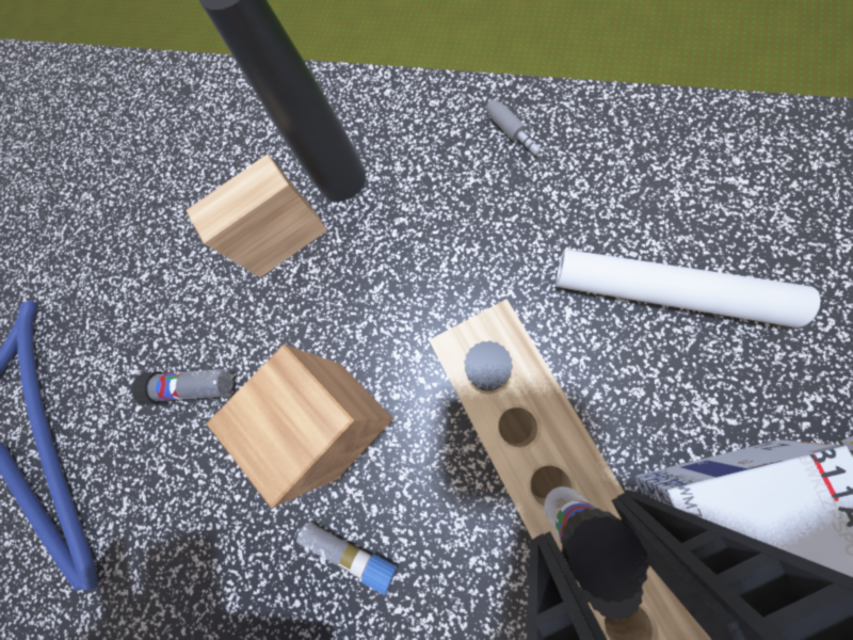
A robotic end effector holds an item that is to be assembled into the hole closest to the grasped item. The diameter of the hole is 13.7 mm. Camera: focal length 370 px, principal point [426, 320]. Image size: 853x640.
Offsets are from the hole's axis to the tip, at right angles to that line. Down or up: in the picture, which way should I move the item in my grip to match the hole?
up
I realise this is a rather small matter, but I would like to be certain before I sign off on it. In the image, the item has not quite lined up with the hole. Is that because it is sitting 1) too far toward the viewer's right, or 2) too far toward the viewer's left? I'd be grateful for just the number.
1
